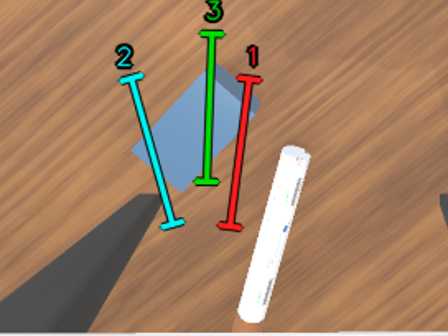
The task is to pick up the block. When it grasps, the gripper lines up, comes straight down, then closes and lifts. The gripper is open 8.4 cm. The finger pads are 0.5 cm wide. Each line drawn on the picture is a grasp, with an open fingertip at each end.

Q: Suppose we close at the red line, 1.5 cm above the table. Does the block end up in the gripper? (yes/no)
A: no
